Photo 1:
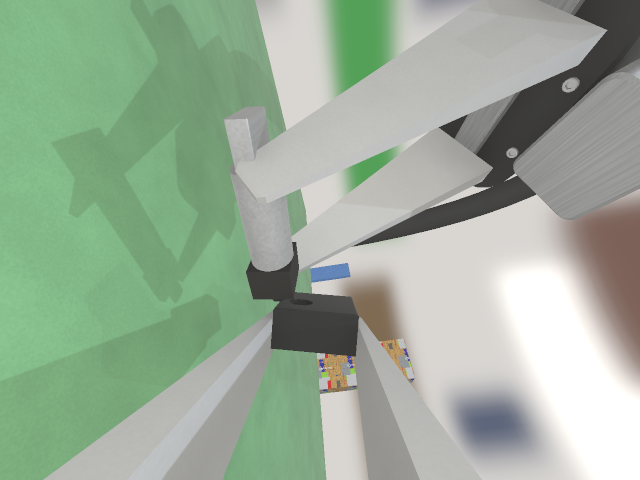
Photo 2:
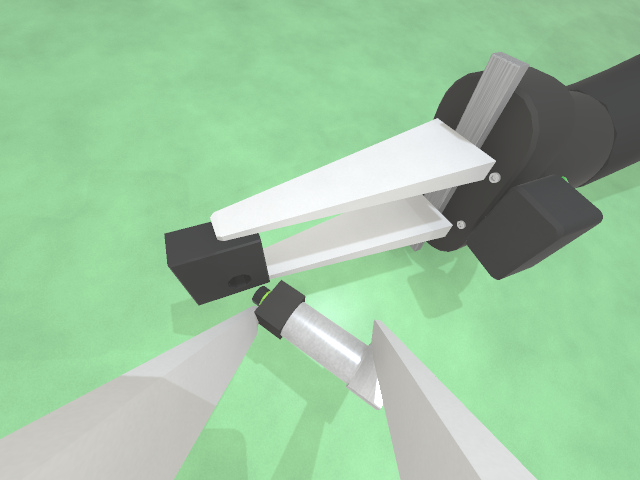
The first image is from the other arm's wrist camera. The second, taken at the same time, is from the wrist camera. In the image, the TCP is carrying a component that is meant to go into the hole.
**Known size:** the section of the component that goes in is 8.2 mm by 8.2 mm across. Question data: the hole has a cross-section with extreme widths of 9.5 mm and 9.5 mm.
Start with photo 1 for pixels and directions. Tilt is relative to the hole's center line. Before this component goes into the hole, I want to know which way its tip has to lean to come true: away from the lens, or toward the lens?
Toward the lens

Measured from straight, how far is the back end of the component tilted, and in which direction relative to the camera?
33.3°, toward the camera

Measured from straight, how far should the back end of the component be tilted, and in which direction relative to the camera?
33.3°, away from the camera

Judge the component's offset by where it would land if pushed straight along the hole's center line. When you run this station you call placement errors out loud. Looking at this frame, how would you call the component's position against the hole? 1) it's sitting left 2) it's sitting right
1

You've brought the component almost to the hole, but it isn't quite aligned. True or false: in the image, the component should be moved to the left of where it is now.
False

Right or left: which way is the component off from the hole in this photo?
It's off to the left.

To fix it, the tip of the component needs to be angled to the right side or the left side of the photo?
It needs to be angled to the left side.

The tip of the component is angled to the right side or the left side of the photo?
It is angled to the right side.

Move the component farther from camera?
Yes

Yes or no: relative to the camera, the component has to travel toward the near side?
No
